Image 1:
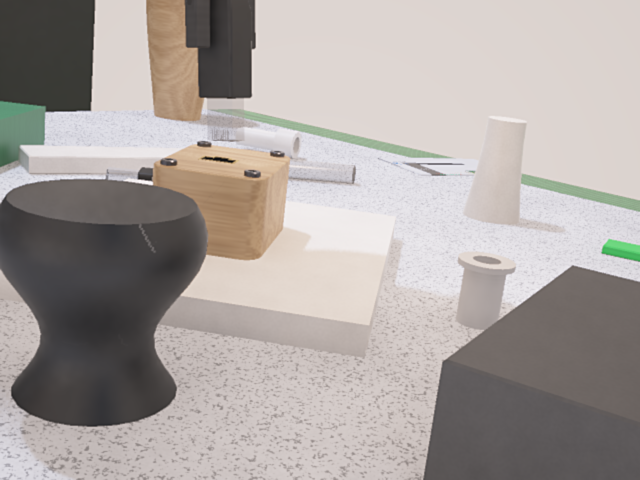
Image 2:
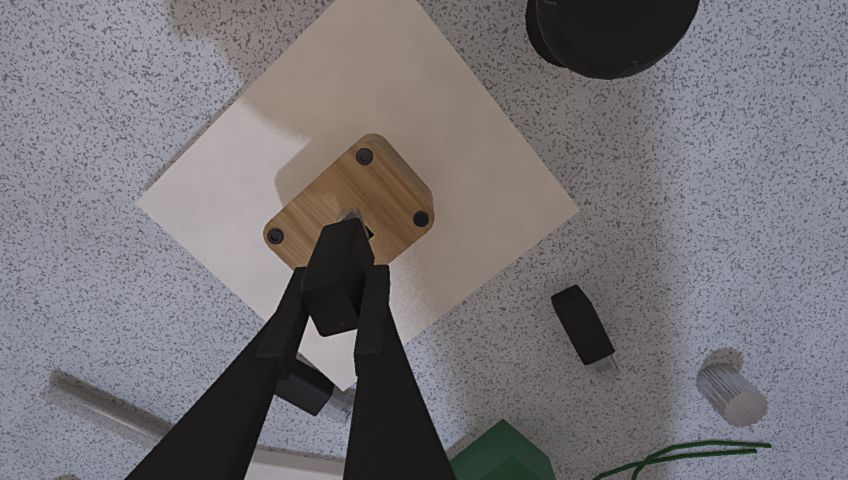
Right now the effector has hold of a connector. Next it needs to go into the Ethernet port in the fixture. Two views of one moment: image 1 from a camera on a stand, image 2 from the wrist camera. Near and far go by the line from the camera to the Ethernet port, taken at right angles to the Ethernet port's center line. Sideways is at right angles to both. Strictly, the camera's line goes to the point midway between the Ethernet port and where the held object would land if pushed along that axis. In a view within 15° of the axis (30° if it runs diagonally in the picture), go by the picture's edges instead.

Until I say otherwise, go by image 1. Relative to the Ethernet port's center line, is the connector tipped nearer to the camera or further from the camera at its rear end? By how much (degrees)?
further, 5°

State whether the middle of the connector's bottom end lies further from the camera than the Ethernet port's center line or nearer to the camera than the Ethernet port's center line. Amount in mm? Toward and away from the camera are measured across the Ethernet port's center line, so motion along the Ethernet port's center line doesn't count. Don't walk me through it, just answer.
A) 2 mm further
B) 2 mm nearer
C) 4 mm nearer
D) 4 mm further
C

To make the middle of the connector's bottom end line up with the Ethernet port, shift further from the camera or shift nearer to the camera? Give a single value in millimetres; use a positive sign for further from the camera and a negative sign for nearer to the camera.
4

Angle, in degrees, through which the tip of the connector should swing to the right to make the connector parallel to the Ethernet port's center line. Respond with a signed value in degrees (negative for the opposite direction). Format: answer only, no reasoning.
-6

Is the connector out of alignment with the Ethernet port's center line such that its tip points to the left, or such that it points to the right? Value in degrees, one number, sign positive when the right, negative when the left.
6

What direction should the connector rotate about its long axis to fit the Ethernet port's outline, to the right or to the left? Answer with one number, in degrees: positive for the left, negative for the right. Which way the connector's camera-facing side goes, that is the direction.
-25
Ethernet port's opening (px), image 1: (218, 159)
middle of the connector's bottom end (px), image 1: (226, 140)
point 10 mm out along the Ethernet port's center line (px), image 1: (220, 132)
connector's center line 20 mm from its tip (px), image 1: (225, 83)
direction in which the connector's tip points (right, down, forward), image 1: [-0.01, 0.98, 0.19]
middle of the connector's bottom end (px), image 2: (354, 223)
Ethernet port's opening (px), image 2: (356, 229)
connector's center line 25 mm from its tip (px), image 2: (345, 259)
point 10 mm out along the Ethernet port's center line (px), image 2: (352, 238)
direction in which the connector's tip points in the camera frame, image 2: [-0.04, -0.43, 0.90]
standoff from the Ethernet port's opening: 8 mm
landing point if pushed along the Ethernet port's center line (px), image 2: (357, 216)
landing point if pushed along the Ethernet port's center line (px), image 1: (224, 162)

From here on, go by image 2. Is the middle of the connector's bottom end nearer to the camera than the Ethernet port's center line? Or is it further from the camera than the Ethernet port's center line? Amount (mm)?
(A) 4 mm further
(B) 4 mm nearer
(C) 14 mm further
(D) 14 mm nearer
B

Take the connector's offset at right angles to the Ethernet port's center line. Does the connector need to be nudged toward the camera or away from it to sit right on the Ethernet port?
Away from it
